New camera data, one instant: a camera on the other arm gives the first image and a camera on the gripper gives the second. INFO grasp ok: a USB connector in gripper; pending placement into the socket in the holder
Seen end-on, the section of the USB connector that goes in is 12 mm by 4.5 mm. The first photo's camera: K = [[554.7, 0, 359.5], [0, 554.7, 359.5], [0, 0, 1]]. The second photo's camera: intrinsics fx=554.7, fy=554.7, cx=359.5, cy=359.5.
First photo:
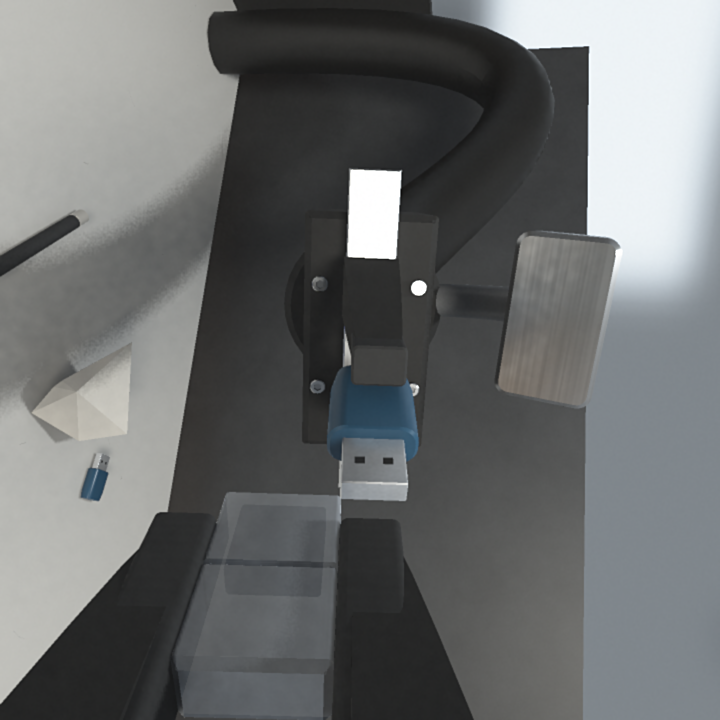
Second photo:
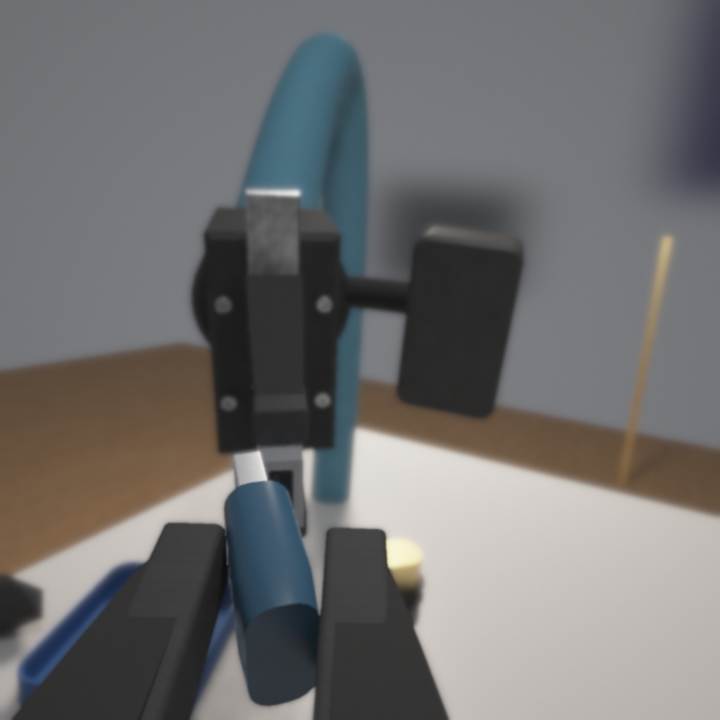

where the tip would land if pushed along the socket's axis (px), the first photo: (376, 551)
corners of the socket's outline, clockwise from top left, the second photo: (267, 470), (293, 469), (293, 519), (269, 521)
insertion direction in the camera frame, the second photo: [-0.16, -0.40, 0.90]

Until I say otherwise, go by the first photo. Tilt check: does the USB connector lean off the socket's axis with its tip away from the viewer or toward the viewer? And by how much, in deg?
8.3° away

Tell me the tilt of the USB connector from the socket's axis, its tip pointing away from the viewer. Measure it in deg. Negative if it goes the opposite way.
+8.3
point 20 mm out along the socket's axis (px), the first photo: (297, 444)
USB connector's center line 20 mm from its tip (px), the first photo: (372, 420)

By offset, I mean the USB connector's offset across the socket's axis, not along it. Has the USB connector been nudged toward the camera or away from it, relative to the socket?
Away from it
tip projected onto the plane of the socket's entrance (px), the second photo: (249, 437)
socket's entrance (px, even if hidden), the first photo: (284, 519)
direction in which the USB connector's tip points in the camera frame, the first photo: [0.00, 0.55, -0.84]

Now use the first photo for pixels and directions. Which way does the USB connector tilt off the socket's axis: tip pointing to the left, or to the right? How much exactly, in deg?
0.3° right
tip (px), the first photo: (373, 492)
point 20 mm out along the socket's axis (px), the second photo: (284, 568)
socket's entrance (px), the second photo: (280, 496)
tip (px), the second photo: (247, 482)
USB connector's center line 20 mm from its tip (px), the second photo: (265, 567)

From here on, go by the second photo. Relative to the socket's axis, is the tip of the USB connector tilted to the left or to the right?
left

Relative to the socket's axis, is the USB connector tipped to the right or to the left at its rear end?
right
